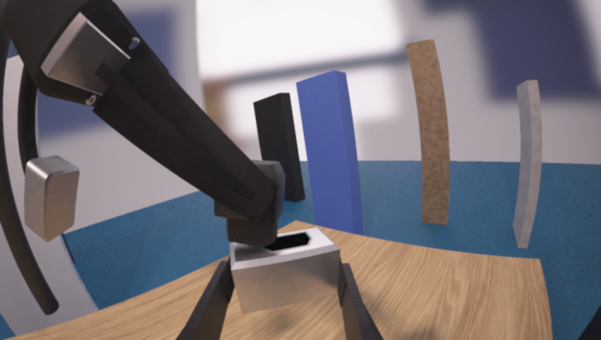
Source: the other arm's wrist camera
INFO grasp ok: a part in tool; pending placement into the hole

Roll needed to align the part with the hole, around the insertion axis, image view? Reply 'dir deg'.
ccw 25.7
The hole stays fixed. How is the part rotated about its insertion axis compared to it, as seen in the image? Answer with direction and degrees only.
clockwise 25.7 degrees
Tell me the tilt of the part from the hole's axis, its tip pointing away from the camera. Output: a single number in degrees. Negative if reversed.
-0.4
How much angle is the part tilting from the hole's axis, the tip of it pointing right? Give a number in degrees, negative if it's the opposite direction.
-6.3
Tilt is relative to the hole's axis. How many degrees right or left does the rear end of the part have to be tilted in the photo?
6.3° left.
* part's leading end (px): [250, 238]
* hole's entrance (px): [286, 241]
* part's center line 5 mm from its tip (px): [250, 229]
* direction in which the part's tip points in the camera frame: [-0.06, 0.99, 0.13]
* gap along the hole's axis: 3 mm
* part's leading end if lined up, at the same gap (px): [285, 236]
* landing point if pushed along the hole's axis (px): [251, 244]
